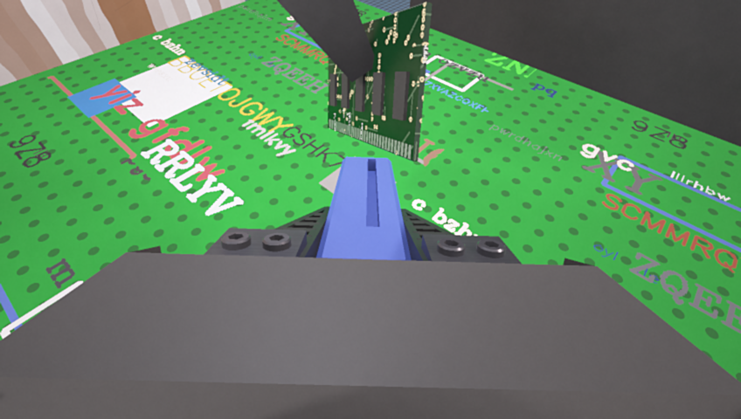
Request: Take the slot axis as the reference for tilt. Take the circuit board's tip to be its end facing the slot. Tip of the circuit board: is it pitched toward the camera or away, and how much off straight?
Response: Toward, 4°

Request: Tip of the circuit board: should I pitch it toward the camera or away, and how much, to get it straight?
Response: Away, 4°

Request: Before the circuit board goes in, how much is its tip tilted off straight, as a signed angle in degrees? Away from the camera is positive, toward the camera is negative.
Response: -4°

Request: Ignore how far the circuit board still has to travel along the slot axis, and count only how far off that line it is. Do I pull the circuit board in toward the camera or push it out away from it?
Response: Push it out away from the camera, 4.6 mm.

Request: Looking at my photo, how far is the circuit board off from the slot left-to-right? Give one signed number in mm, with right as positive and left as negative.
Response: -4.3 mm
